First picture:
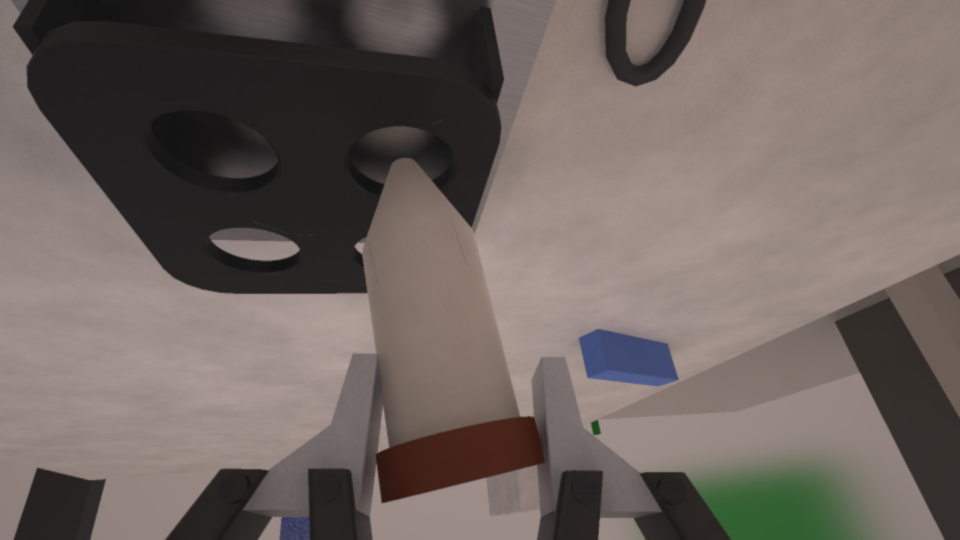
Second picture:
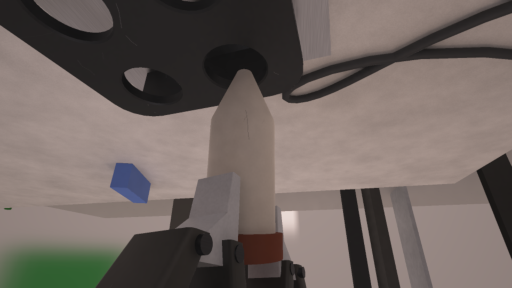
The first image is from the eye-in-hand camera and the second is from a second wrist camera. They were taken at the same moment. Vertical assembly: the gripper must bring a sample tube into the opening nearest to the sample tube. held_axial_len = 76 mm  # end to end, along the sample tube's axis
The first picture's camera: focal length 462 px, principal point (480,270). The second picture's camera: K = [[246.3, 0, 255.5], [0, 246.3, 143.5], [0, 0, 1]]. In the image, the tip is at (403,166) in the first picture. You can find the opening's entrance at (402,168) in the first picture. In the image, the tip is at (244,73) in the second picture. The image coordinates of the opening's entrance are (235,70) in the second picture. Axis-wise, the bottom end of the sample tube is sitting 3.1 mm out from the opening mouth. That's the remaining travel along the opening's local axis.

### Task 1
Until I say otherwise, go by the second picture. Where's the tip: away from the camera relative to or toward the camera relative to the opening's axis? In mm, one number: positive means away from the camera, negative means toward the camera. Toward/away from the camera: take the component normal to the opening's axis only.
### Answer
-1.7
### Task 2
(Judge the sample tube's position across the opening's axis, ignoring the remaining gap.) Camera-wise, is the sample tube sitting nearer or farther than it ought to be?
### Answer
nearer
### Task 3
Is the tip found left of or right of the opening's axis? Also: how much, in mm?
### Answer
4.2 mm right
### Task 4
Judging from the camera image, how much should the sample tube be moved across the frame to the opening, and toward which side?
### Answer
4.2 mm toward the left
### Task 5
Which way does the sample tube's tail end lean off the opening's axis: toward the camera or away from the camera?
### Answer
away
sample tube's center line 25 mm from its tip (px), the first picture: (420,250)
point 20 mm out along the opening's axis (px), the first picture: (404,230)
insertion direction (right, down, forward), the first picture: [-0.10, -0.87, 0.48]
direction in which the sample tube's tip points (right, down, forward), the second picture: [0.01, -0.96, 0.30]
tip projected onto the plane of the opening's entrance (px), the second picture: (244,68)
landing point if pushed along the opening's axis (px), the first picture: (403,157)
